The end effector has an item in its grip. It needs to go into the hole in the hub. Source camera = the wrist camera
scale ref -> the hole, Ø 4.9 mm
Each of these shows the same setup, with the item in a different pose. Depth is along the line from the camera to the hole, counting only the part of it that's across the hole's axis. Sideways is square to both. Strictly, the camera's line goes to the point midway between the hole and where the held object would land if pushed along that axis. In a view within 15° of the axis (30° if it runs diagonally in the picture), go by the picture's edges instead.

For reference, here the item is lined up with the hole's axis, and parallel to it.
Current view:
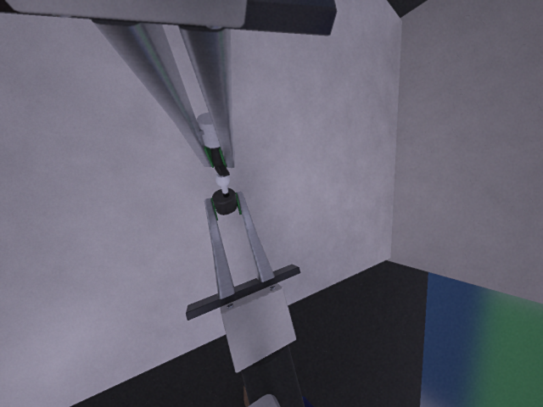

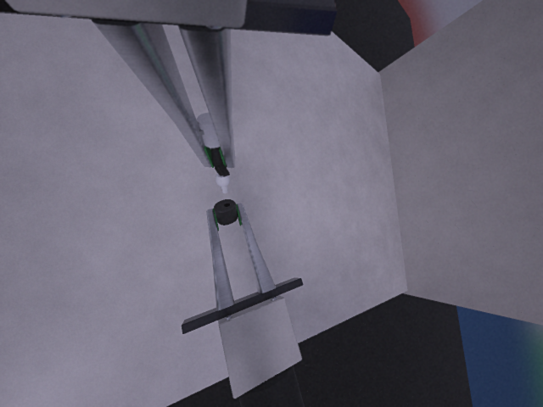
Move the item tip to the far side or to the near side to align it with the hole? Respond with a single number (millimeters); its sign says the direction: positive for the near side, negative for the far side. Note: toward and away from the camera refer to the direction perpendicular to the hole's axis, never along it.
-2.9

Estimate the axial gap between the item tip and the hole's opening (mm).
16.0

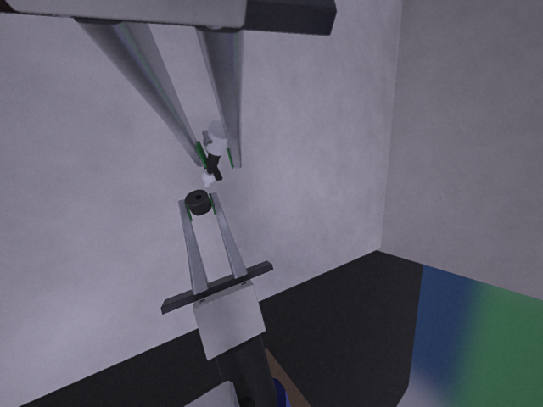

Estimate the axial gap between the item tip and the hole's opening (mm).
11.9

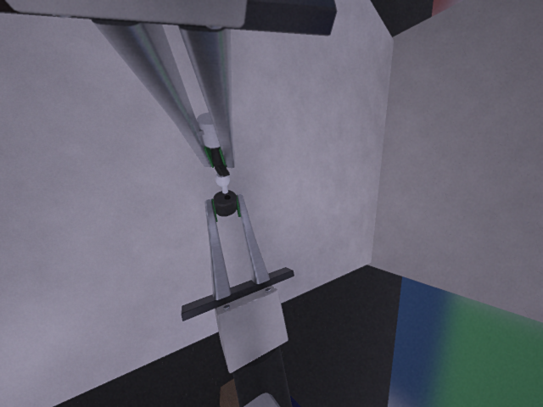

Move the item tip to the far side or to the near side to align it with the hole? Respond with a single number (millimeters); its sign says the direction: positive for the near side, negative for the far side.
0.6

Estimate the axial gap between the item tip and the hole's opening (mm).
6.5

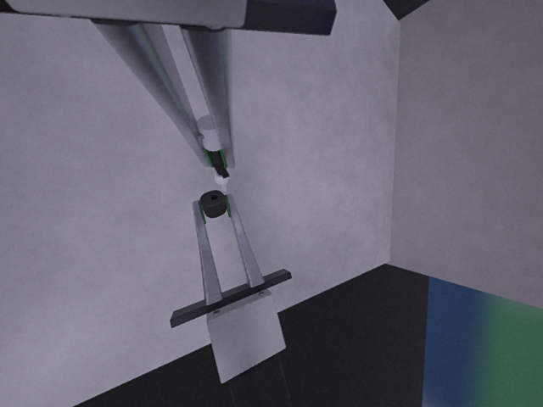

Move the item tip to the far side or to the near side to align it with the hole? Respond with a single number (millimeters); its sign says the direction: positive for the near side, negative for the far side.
4.0

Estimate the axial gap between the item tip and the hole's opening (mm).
2.6
